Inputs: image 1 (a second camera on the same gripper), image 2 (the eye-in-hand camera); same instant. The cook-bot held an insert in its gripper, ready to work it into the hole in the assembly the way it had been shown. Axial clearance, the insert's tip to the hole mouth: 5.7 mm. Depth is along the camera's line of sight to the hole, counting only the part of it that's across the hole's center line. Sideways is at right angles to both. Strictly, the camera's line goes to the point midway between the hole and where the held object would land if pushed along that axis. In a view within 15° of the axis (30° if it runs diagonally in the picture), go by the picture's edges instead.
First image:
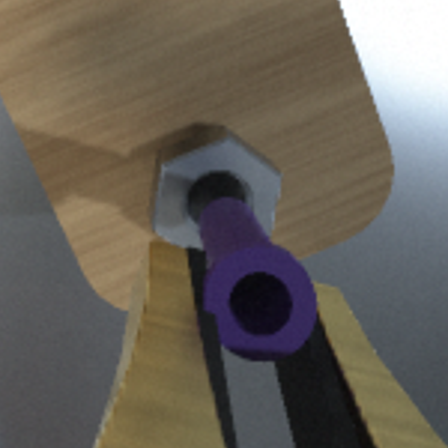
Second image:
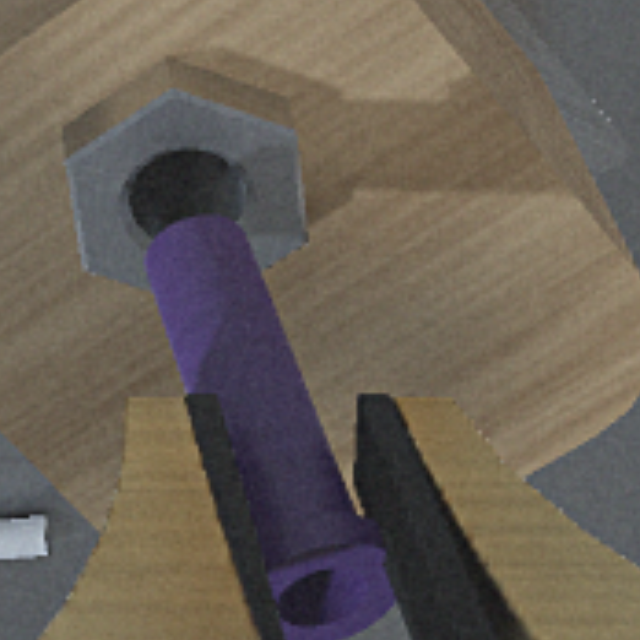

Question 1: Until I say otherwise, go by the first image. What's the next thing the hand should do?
Swing the insert's tail end 16° further from the camera, pivoting on its tip. Then guide it straight in.
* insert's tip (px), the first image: (227, 227)
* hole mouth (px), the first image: (217, 204)
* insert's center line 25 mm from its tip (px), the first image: (259, 300)
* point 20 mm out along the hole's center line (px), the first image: (260, 297)
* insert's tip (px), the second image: (196, 253)
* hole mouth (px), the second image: (188, 205)
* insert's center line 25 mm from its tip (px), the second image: (317, 584)
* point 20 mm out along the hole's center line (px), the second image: (219, 396)
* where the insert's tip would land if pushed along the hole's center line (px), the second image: (188, 204)
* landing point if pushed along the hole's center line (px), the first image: (217, 204)
